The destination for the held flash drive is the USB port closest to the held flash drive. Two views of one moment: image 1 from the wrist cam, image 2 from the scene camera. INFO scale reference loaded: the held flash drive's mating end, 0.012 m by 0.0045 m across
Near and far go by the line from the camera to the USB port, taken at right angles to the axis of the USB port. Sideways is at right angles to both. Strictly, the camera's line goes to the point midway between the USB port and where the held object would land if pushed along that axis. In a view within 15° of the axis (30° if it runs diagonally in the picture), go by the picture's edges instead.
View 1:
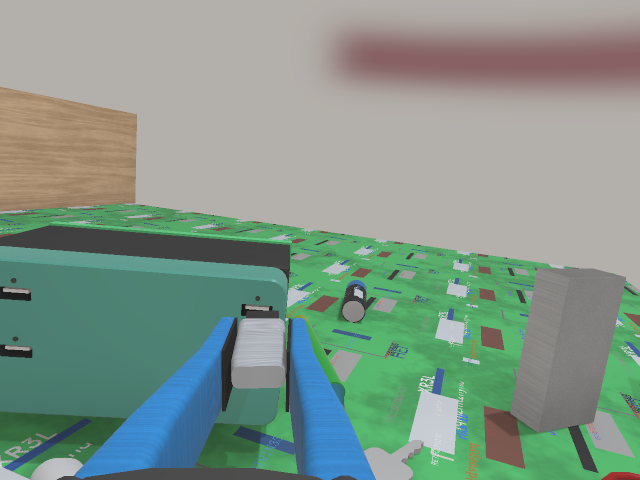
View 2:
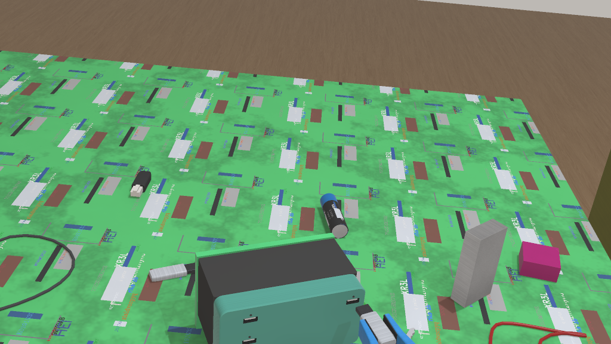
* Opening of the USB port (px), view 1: (256, 310)
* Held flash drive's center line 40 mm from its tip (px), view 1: (259, 362)
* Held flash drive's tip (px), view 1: (262, 316)
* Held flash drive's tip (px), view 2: (361, 307)
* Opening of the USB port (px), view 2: (352, 301)
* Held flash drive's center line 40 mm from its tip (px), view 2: (383, 336)

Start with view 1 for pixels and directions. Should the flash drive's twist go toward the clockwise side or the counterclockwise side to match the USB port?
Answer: clockwise

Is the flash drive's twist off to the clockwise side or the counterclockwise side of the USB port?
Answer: counterclockwise

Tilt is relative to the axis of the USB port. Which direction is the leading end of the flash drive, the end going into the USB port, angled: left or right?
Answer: left

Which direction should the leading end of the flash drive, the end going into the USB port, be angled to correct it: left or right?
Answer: right
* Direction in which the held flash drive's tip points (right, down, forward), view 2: [-0.38, -0.46, 0.80]
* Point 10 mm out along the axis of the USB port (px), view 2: (357, 308)

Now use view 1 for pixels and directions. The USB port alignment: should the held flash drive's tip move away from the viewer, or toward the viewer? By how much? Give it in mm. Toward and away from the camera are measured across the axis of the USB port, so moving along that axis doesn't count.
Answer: Away, 3 mm
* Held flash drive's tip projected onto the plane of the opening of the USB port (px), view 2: (356, 298)
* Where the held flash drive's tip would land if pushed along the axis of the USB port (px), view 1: (264, 306)

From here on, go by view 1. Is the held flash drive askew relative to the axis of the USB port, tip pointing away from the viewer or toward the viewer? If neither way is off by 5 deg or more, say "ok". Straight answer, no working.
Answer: ok
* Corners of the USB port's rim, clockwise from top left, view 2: (346, 300), (359, 297), (358, 302), (345, 304)
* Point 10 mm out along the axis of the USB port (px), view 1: (254, 319)

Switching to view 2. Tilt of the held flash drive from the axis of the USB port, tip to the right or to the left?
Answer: Left

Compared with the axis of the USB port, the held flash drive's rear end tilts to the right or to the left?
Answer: Right
